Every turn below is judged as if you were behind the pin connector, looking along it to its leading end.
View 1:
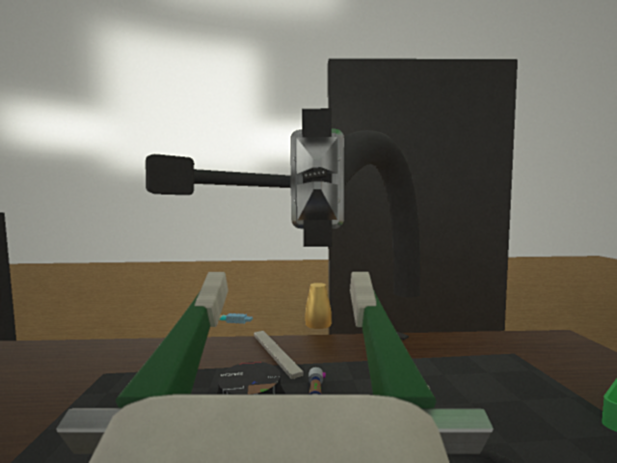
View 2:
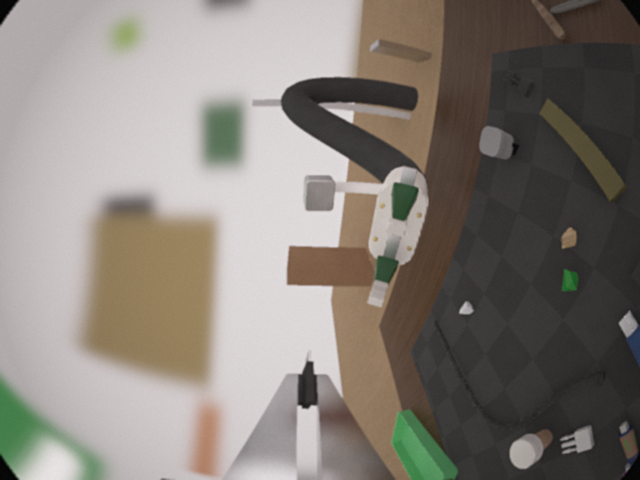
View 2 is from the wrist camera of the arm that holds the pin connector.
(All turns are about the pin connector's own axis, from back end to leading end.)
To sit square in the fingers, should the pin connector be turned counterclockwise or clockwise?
counterclockwise
